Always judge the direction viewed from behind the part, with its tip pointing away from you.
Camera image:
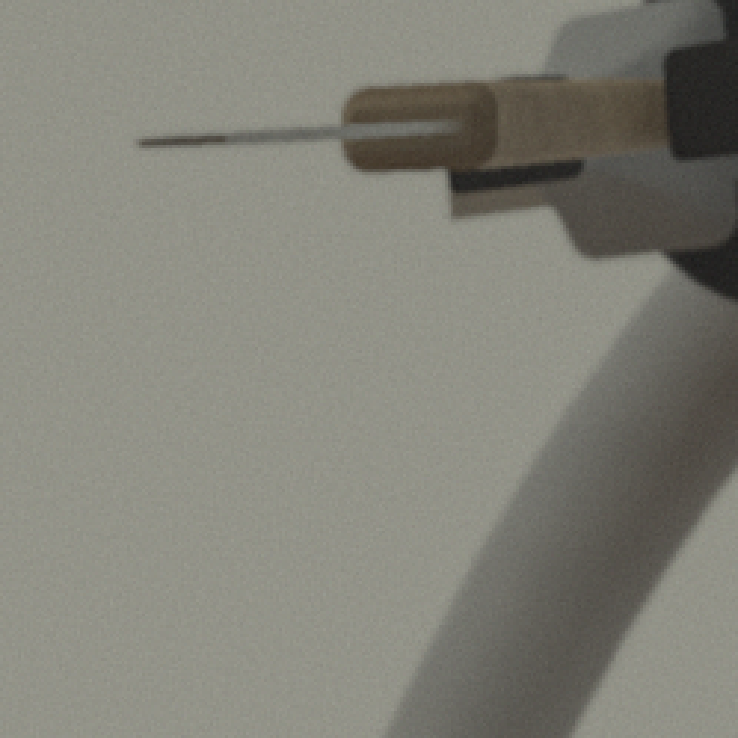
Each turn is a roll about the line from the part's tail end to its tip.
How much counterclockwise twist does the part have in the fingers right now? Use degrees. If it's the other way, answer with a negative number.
6
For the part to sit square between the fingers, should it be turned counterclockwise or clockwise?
Clockwise
